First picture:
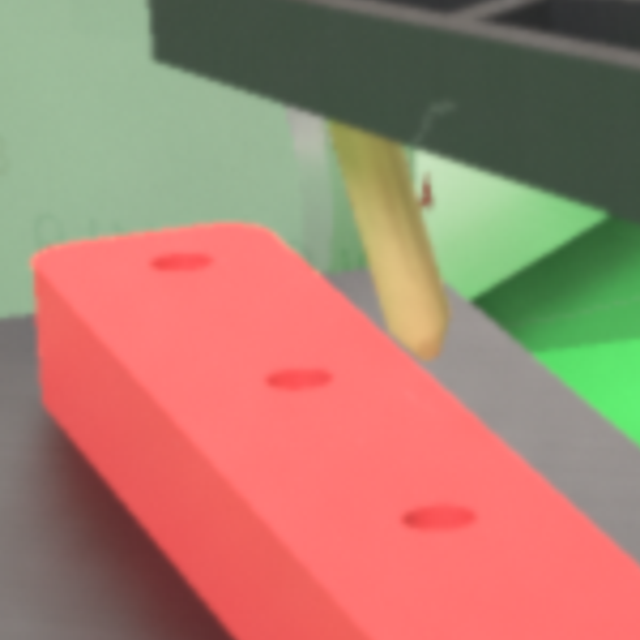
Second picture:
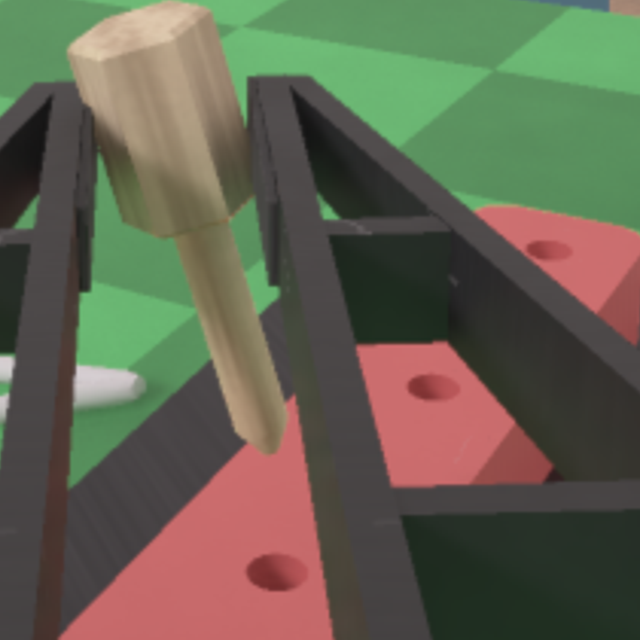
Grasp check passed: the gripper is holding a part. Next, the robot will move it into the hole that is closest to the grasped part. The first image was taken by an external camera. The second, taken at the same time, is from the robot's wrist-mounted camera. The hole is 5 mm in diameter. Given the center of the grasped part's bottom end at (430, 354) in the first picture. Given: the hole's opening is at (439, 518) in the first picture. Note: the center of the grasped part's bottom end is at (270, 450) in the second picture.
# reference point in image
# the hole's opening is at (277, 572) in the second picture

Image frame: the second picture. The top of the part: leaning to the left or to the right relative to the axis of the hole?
left
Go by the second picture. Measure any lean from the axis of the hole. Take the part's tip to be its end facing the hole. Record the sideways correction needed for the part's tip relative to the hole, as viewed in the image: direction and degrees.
Left, 15.3°
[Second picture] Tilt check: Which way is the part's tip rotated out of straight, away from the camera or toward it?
The tip is rotated 2.7° toward the camera.
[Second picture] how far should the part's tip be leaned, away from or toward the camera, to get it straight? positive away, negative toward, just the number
+2.7°
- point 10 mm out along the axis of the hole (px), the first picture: (433, 372)
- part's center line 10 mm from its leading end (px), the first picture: (389, 219)
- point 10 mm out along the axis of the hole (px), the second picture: (276, 464)
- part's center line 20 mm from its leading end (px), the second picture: (197, 217)
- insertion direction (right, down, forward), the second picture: [0.04, 0.92, 0.39]
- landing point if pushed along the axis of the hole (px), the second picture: (271, 573)
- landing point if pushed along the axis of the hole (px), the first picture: (436, 520)
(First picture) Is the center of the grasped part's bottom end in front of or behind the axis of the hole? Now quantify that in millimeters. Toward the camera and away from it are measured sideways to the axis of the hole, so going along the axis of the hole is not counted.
0 mm
